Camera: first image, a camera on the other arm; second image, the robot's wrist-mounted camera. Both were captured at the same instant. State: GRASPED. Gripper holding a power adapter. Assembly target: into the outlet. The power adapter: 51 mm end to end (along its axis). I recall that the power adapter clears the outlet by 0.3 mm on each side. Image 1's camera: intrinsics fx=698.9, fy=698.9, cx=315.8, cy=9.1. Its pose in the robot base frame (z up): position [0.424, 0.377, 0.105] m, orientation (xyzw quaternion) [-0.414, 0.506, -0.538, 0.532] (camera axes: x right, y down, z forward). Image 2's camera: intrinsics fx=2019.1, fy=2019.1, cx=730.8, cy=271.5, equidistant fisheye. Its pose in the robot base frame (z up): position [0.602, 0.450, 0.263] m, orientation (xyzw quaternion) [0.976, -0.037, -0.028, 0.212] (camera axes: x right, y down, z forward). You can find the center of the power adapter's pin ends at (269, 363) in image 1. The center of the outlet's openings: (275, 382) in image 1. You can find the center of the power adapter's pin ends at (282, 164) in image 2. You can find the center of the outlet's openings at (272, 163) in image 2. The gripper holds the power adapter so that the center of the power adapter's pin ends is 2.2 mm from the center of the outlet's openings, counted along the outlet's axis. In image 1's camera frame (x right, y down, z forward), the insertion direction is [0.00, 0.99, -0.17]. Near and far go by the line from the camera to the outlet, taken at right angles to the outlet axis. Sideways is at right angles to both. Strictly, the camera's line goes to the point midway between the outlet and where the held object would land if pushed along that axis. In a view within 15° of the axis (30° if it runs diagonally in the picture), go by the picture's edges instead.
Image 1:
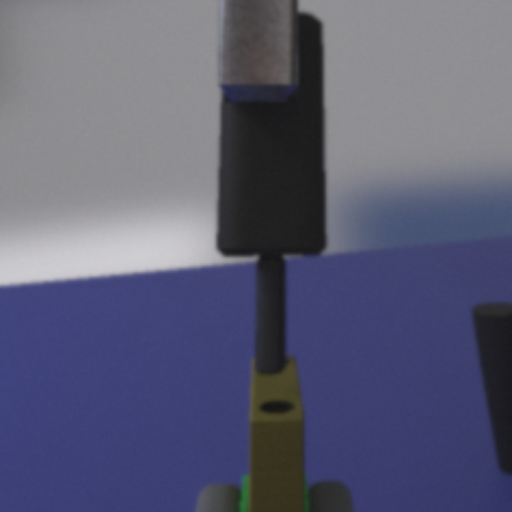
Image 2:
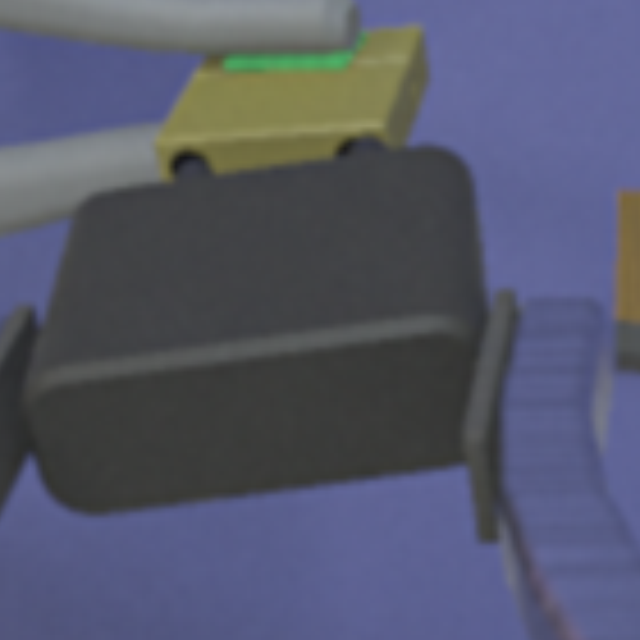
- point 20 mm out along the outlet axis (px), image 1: (276, 246)
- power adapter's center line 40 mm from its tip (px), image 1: (271, 108)
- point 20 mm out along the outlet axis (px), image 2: (230, 253)
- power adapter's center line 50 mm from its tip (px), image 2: (259, 417)
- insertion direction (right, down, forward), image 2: [0.01, -0.50, 0.87]
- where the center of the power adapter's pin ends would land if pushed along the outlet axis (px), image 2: (286, 154)
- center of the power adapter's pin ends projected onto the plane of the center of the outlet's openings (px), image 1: (269, 378)

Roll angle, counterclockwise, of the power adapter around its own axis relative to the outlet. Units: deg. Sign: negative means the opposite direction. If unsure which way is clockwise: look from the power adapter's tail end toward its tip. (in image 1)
-0.2

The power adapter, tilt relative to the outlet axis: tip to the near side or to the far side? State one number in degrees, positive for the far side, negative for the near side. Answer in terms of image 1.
-9.7

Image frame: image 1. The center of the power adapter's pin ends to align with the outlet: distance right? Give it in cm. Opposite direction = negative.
+0.09

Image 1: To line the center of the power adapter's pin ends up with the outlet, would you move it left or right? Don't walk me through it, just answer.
right

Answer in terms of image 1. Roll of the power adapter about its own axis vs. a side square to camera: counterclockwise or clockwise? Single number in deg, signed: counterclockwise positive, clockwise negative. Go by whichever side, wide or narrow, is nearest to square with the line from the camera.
+0.6

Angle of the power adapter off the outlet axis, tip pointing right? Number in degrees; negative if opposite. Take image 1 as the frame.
+0.1

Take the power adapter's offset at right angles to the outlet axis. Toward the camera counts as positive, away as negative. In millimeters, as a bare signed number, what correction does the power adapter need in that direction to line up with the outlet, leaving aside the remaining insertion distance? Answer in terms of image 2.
-1.7

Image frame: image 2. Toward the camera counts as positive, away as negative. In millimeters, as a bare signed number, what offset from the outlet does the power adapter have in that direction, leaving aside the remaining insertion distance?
1.7
